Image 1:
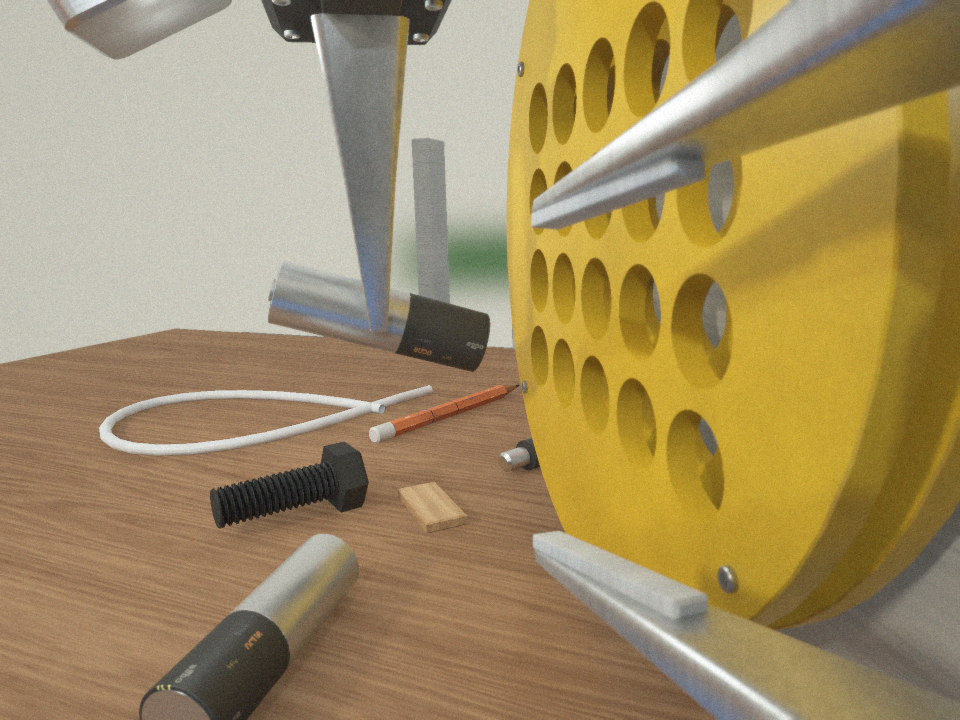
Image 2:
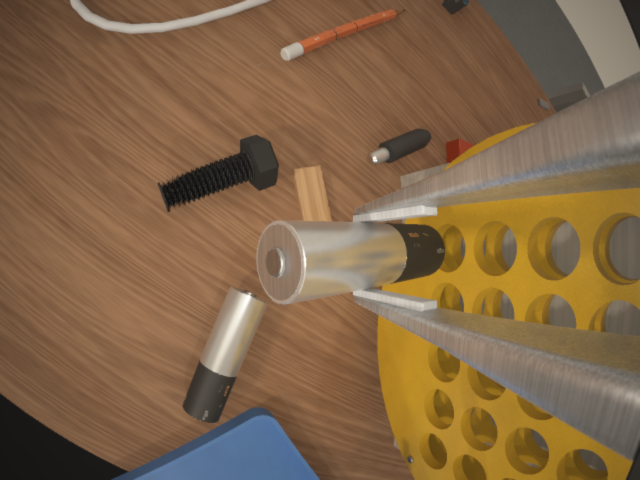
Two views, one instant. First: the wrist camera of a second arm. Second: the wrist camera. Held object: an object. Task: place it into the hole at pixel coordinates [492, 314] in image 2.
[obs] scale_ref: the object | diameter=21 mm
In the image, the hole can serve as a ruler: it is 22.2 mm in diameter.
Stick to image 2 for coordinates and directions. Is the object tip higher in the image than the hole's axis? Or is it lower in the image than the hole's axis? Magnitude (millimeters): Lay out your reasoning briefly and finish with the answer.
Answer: Tip at [422, 250], hole at [492, 314]
Gap along the axis ≈ 21.6 mm
Pushed straight in, it lands at [457, 249]
Its miss has a component of 69.0 px toward the top of the picture
Scale that way ≈ 2.36 px/mm
Offset = 69.0 / 2.36 = 29.2 mm
=> 29.2 mm higher
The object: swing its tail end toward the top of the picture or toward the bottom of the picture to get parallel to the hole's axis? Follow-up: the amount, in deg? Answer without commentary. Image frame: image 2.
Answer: 5° up
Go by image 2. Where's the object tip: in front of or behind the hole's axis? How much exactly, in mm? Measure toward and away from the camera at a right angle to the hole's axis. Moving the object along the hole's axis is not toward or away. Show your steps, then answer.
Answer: Image 2: tip at [422, 250], hole at [492, 314]
Image 1: tip at [480, 342], hole at [563, 288]
Let g be the gap along the axis, d the offset away from image 2's camera, and s the offset downward in image 2
s ≈ -29.2 mm
In image 2 it looks 21.3 mm out along the axis: 0.6 g + 0.79 d + 0.14 s = 21.3
In image 1 it looks 29.5 mm out along the axis: 0.95 g - 0.02 d - 0.32 s = 29.5
Solving: g = 21.5 mm, d = 15.8 mm
=> 15.8 mm behind
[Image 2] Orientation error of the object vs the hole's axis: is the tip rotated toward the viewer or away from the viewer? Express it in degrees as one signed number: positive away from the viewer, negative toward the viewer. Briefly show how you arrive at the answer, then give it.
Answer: If it were straight, the object would be seen about 48° from end-on
It's seen about 30° from end-on
Its tail end leans 48 - 30 = 18° toward the viewer, so its tip points away from the viewer
=> 18
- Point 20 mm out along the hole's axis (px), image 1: [500, 292]
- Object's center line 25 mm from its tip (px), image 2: [386, 253]
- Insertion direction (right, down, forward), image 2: [0.90, 0.00, 0.43]
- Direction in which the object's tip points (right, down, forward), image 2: [0.72, -0.03, 0.69]
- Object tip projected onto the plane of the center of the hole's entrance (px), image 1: [539, 339]
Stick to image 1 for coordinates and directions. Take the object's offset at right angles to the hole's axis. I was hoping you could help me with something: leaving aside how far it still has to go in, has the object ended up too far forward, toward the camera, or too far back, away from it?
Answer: back
